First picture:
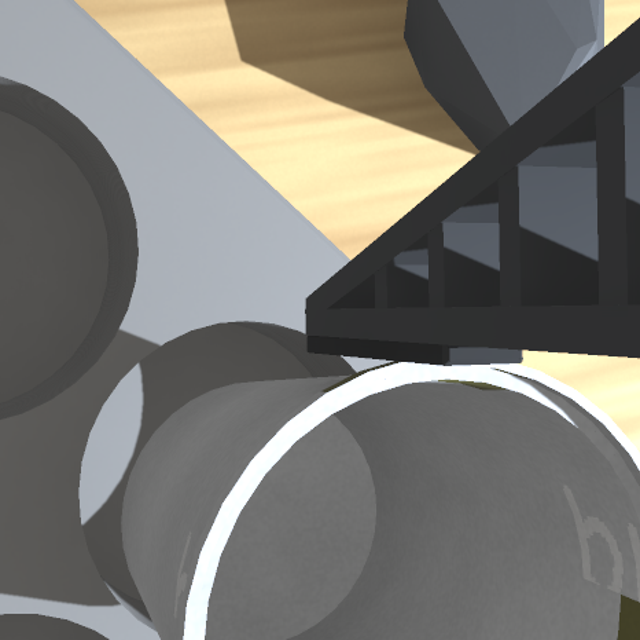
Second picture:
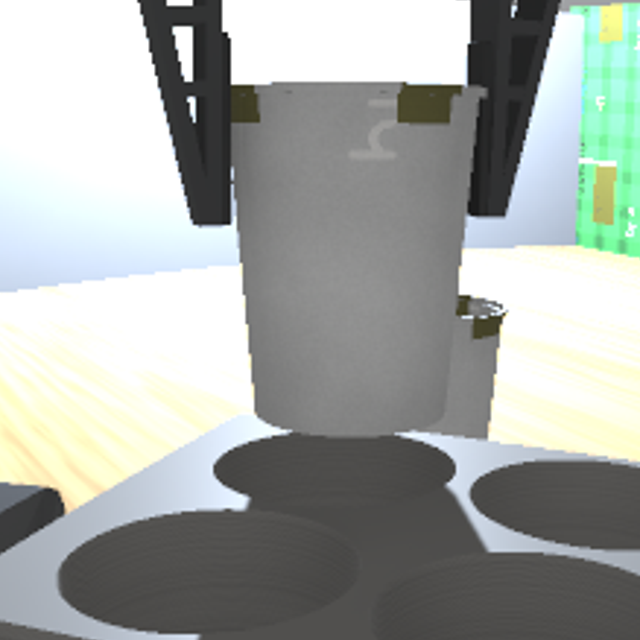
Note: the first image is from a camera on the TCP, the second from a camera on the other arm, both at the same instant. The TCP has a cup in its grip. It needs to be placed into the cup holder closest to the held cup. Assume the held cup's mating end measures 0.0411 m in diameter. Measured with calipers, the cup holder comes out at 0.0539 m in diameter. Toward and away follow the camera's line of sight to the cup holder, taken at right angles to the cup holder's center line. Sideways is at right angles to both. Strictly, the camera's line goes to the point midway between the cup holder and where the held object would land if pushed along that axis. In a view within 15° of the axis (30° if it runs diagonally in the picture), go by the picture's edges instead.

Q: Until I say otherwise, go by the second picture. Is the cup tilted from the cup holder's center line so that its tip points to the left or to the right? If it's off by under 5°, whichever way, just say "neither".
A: neither

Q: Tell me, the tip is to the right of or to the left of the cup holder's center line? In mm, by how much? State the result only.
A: Right, 3.3 mm

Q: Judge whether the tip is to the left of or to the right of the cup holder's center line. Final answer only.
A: Right

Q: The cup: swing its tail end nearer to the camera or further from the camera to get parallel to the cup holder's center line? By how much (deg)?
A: Further, 1°

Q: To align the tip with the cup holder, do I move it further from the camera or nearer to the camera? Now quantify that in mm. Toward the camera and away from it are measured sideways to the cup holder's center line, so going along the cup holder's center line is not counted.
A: Further, 1.1 mm

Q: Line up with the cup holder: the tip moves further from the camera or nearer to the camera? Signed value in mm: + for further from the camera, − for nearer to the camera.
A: 1.1
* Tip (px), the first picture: (255, 516)
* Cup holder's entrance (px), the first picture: (244, 485)
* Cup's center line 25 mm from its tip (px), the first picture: (307, 546)
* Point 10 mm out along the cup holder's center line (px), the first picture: (262, 494)
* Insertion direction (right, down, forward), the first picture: [-0.35, 0.02, 0.94]
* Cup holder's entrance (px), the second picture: (334, 464)
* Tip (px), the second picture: (349, 408)
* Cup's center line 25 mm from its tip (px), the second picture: (350, 295)
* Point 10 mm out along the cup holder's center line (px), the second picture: (334, 421)
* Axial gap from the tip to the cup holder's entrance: 13.1 mm
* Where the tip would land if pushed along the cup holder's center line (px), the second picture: (349, 465)
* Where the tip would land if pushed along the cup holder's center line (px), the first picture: (232, 503)
